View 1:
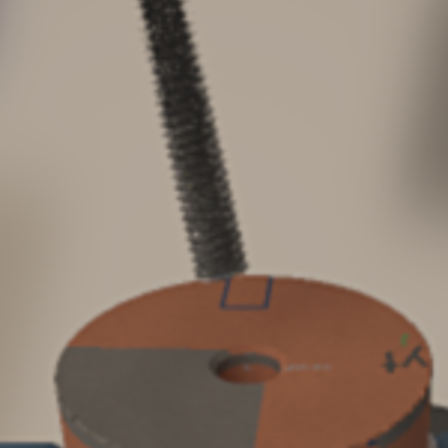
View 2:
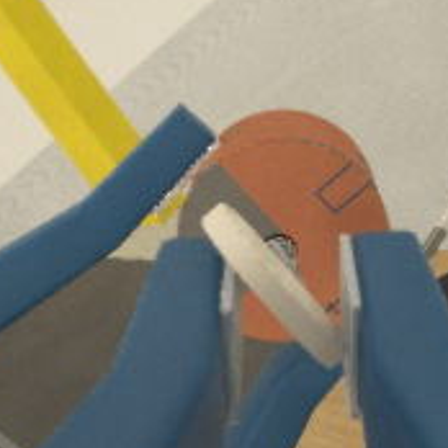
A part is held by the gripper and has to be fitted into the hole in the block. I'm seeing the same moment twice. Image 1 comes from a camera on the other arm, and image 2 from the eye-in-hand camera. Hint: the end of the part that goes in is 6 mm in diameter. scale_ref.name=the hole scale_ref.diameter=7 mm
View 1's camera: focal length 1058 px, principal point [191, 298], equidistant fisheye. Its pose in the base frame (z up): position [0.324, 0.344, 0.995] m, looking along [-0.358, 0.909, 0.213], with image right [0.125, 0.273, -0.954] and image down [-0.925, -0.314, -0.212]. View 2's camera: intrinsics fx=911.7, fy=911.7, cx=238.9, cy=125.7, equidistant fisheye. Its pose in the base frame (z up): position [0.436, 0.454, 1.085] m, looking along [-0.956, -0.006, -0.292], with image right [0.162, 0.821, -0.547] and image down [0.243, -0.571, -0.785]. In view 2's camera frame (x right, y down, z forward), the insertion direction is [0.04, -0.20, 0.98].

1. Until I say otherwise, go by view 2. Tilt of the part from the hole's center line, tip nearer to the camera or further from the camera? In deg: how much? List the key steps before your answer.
If it were straight, the part would be seen about 19° from end-on
It's seen about 6° from end-on
Its tail end leans 19 - 6 = 13° nearer to the camera, so its tip points further from the camera
Answer: Further, 13°

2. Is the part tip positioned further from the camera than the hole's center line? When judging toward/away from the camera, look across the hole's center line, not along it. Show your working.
View 2: tip at [279, 252], hole at [280, 252]
View 1: tip at [222, 274], hole at [248, 363]
Let g be the gap along the axis, d the offset away from view 2's camera, and s the offset to the right in view 2
s ≈ -0.1 mm
In view 2 it looks 0.0 mm out along the axis: 0.33 g + 0.94 d = 0.0
In view 1 it looks 9.4 mm out along the axis: 0.86 g - 0.38 d + 0.34 s = 9.4
Solving: g = 9.5 mm, d = -3.3 mm
Answer: No
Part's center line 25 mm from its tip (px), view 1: [169, 38]
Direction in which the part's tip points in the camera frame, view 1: [0.22, 0.94, 0.28]
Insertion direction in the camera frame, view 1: [0.06, 0.89, 0.45]
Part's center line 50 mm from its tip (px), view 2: [276, 294]
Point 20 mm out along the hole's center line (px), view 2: [279, 291]
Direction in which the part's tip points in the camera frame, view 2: [0.05, 0.04, 1.00]
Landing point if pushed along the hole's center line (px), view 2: [279, 236]
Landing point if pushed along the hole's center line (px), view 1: [226, 353]

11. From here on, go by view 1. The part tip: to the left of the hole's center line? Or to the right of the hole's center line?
Left

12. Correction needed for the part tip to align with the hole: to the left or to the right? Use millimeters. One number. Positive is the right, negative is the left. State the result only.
2.2
